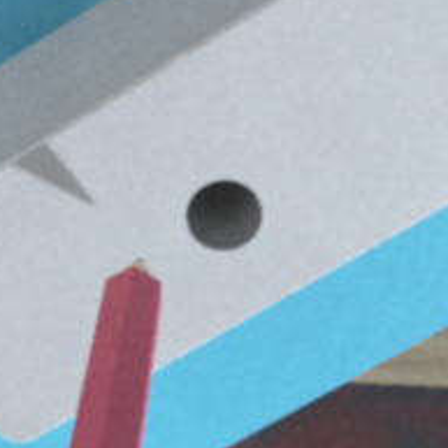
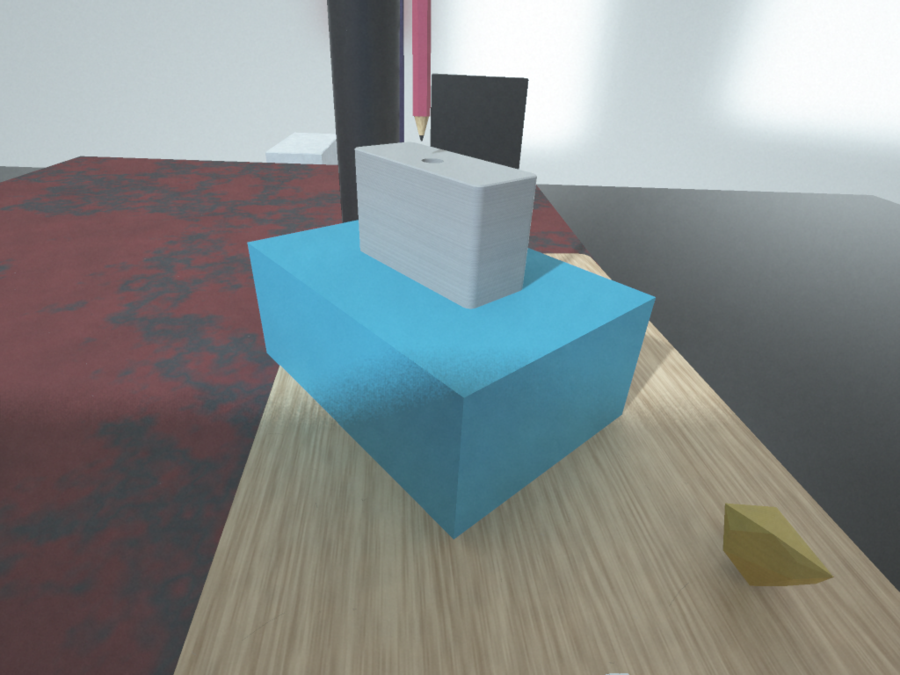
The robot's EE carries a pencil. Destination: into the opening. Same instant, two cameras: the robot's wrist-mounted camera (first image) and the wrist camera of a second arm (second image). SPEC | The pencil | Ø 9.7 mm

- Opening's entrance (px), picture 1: (224, 215)
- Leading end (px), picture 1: (139, 261)
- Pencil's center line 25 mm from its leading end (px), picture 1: (127, 330)
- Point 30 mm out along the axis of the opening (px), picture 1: (238, 292)
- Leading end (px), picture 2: (421, 141)
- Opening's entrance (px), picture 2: (432, 160)
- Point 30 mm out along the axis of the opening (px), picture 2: (434, 99)
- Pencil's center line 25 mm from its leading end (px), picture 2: (421, 91)
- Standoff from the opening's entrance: 8 mm
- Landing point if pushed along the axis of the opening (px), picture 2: (421, 155)
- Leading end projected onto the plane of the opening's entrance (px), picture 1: (138, 242)
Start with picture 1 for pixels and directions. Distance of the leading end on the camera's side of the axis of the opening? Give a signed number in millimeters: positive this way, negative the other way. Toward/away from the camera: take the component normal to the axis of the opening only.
-3
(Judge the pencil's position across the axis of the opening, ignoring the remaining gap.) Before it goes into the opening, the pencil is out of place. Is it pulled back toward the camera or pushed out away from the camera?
Pushed out
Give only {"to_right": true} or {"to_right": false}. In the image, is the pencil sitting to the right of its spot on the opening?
{"to_right": false}
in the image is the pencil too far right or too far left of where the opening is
too far left
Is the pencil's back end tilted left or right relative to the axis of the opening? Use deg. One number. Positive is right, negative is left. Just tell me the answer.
-5
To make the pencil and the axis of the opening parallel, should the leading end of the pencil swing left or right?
Left
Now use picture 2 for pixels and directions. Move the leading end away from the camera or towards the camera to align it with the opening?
Towards
